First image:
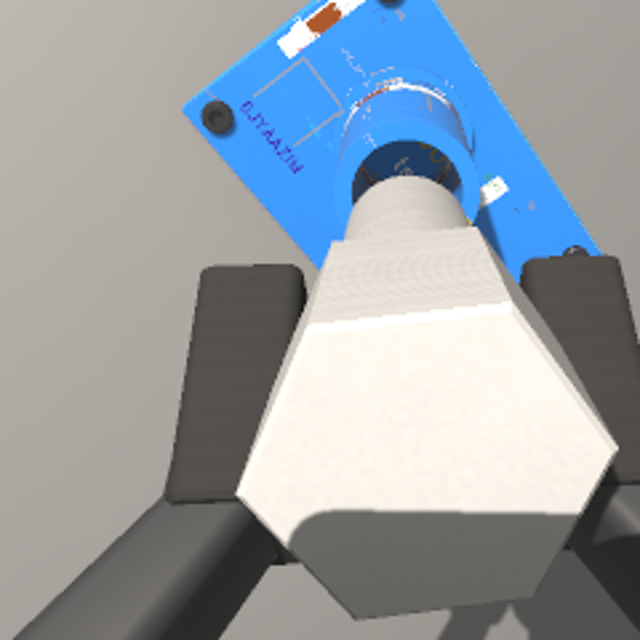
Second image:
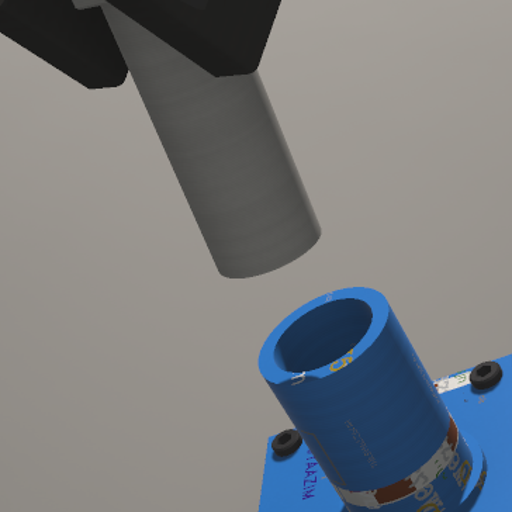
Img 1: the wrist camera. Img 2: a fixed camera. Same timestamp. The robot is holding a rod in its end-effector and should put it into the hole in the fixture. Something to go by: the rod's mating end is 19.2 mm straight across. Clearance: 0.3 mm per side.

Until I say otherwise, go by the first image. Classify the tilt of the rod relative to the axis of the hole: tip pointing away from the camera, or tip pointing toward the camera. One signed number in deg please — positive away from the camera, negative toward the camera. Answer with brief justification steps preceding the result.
Tip at (408, 237)
50 mm back along its center line: (418, 348)
If it were straight, that would be at (418, 416)
The difference has a component of 65.2 px toward the camera
At about 8.52 px/mm, that's 65.2 / 8.52 = 7.7 mm
Its rear end leans asin(7.7 / 50) = 9° that way, so its tip points away from the camera
Answer: +9
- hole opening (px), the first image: (407, 194)
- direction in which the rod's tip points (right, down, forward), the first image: [-0.07, -0.32, 0.94]
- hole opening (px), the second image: (322, 334)
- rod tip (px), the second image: (269, 249)
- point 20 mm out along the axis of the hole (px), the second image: (271, 248)
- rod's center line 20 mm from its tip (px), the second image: (225, 145)
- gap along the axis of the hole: 20.0 mm
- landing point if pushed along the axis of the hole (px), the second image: (320, 335)
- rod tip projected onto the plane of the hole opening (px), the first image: (406, 195)
